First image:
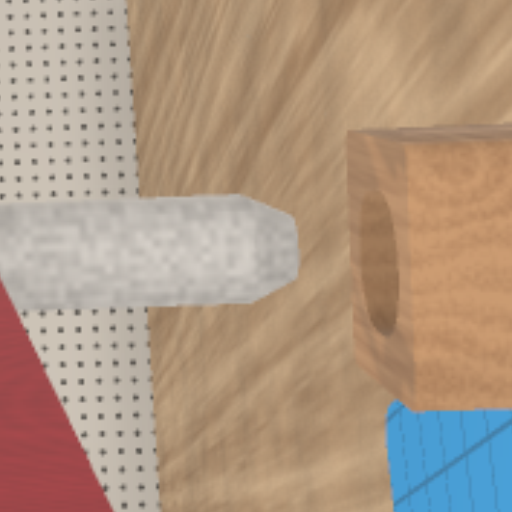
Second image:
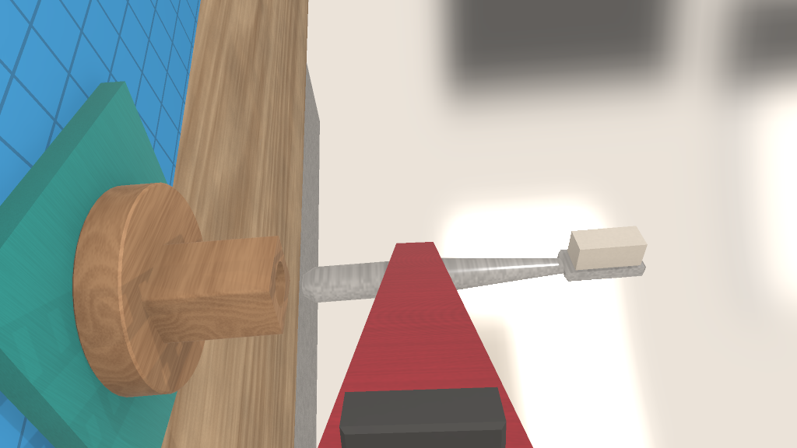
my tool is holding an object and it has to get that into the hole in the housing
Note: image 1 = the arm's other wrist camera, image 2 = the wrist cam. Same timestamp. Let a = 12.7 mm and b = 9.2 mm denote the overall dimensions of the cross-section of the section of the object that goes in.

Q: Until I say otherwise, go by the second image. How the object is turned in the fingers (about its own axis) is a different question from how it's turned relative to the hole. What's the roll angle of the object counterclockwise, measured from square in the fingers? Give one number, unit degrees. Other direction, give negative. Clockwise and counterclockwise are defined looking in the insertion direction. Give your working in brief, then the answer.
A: Across its leading end, its midline runs from (302, 294) to (304, 277)
Square in the fingers, that would run from (302, 290) to (305, 280)
So it's rolled about 20° counterclockwise
Final answer: 20
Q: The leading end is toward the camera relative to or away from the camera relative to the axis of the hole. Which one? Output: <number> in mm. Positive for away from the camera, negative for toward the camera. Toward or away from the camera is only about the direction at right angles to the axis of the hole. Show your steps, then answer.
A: The second image: leading end at (303, 285), hole at (280, 284)
The first image: leading end at (291, 246), hole at (378, 262)
Let g be the gap along the axis, d the offset away from the second image's camera, and s the offset downward in the second image
s ≈ 1.1 mm
In the second image it looks 7.5 mm out along the axis: 0.98 g + 0.21 d = 7.5
In the first image it looks -1.6 mm across the axis (down is positive): -0.8 d - 0.6 s = -1.6
Solving: g = 7.4 mm, d = 1.2 mm
Final answer: 1.2
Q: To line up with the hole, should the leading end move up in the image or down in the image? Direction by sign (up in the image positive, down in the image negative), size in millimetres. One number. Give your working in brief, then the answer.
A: Leading end at (303, 285), hole at (280, 284)
Gap along the axis ≈ 7.4 mm
Pushed straight in, it lands at (281, 287)
Its miss has a component of 3.2 px down in the image
Scale that way ≈ 3.06 px/mm
Offset = 3.2 / 3.06 = 1.0 mm
Final answer: 1.0
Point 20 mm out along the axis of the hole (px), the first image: (145, 270)
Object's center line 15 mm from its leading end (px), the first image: (117, 252)
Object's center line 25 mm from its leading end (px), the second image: (379, 279)
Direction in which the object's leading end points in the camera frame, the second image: [-1.00, 0.08, 0.00]
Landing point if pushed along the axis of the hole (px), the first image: (377, 243)
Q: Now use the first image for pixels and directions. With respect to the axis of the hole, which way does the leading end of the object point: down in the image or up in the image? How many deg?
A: 0°
